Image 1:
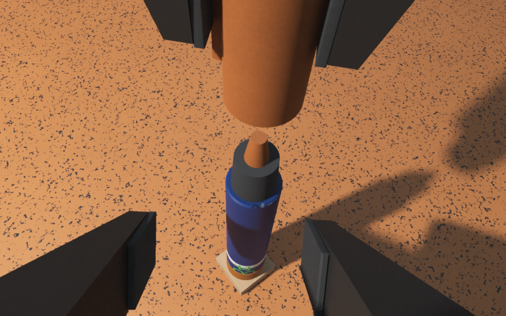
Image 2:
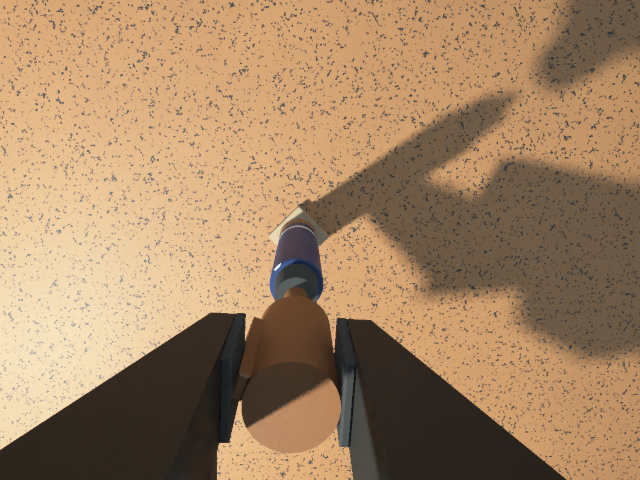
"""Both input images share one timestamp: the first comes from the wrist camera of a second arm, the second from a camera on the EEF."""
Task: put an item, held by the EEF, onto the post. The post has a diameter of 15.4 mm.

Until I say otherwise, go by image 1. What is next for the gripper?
It's lined up and straight, so slide it straight on.

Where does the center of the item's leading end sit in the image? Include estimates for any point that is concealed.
(263, 95)

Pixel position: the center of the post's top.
(258, 137)

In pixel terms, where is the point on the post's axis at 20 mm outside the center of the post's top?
(264, 89)

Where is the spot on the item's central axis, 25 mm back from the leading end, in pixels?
(272, 7)

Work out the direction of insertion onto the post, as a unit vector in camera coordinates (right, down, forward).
[-0.05, 0.52, 0.85]

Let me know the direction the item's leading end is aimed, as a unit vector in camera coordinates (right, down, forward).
[-0.05, 0.52, 0.85]

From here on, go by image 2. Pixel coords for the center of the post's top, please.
(295, 308)

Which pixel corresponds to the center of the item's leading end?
(294, 329)

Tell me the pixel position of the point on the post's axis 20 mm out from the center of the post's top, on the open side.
(294, 332)

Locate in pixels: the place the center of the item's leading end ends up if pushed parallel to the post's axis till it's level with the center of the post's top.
(295, 308)

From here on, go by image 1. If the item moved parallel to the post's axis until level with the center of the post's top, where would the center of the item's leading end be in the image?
(258, 137)
